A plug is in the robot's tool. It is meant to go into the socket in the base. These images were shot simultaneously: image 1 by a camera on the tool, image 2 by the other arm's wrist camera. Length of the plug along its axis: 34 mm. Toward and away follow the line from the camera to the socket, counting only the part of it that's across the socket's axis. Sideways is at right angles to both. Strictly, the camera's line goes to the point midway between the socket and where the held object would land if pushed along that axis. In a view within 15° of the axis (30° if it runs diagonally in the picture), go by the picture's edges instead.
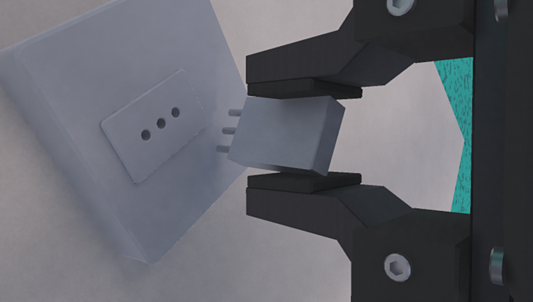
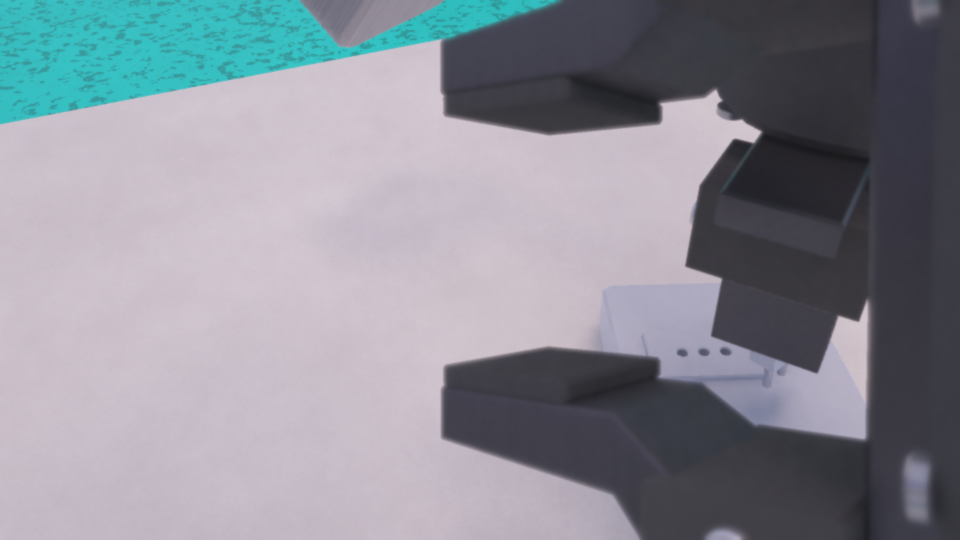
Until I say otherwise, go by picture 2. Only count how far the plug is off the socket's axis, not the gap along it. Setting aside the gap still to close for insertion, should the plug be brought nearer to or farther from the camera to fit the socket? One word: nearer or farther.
farther

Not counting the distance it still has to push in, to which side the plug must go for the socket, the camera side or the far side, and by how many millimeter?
To the far side, 3.8 mm.

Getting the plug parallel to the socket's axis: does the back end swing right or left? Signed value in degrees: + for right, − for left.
6

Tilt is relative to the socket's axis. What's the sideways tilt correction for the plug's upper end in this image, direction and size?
Right, 6°

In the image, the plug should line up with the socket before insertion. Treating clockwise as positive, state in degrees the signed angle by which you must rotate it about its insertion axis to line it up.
+36°

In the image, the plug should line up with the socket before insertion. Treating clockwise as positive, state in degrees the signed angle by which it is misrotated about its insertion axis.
-36°

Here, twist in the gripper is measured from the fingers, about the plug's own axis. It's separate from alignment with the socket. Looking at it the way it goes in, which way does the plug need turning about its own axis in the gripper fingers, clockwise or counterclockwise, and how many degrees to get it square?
22° counterclockwise

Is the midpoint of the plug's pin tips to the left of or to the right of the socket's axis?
Right

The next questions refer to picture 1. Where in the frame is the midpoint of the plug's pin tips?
(224, 130)

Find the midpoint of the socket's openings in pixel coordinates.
(162, 123)

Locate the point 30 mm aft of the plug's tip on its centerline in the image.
(315, 136)

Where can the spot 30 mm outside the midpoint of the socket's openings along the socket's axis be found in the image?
(259, 120)

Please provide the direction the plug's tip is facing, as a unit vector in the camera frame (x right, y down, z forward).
[-0.71, -0.08, 0.70]

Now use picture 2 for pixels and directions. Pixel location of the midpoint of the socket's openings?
(704, 351)

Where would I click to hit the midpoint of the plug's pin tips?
(781, 373)

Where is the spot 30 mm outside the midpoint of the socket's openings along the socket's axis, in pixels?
(726, 249)

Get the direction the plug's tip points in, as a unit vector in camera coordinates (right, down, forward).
[0.12, 0.78, 0.61]

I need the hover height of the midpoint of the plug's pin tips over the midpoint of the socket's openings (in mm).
3.2 mm

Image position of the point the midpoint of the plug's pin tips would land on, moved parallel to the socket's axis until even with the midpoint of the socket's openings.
(778, 383)

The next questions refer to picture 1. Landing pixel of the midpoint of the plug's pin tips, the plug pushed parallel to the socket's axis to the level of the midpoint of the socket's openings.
(216, 130)

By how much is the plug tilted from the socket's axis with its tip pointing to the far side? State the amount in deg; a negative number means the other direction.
5
